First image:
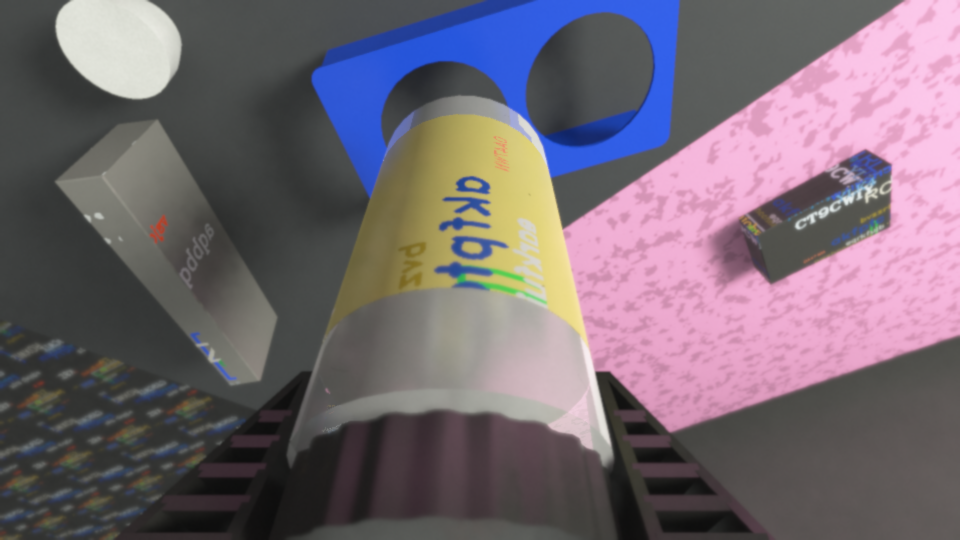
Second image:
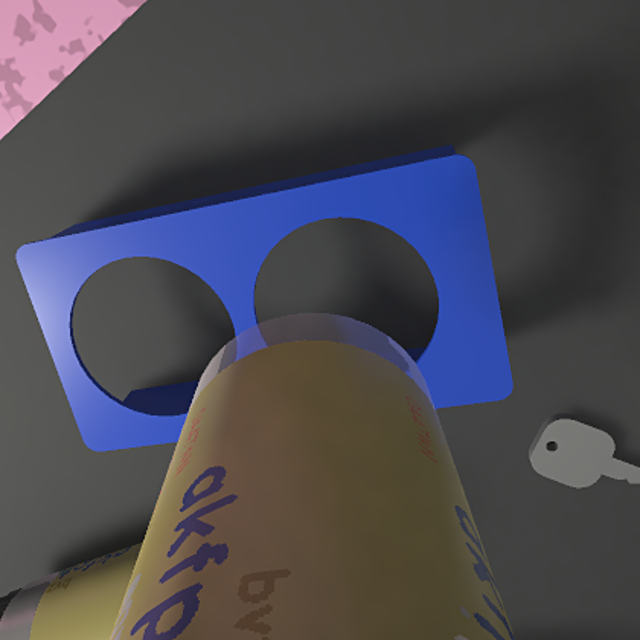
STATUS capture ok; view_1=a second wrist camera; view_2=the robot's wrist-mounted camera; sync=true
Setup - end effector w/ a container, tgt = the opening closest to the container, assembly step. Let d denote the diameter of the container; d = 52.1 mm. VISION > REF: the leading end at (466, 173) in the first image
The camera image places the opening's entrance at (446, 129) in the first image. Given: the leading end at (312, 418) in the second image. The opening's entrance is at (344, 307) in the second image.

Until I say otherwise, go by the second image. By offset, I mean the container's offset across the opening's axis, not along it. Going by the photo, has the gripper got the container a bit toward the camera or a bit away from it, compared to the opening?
A bit away from the camera, 6.6 mm.

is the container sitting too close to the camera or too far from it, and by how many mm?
too far from the camera, 6.6 mm

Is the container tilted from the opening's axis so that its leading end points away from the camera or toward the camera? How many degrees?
Away, 2.0°

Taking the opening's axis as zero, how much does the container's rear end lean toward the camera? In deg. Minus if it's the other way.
2.0

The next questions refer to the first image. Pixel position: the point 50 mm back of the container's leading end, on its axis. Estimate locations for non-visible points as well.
(461, 279)

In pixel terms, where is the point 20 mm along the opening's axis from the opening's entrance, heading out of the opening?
(451, 152)

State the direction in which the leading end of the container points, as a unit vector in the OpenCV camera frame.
[0.00, -0.68, 0.73]

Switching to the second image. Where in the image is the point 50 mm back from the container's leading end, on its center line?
(312, 622)

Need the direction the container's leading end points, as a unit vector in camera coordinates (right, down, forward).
[0.00, -0.27, 0.96]

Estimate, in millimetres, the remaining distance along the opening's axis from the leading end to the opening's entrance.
47.0 mm

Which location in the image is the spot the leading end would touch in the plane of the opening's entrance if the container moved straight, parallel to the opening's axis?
(335, 326)

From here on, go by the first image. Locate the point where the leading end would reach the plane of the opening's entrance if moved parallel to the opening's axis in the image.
(452, 114)

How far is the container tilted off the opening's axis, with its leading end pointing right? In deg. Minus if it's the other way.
8.1

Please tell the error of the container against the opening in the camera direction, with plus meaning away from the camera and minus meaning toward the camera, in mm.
-5.7 mm

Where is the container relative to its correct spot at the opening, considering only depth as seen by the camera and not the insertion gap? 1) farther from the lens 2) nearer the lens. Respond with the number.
2
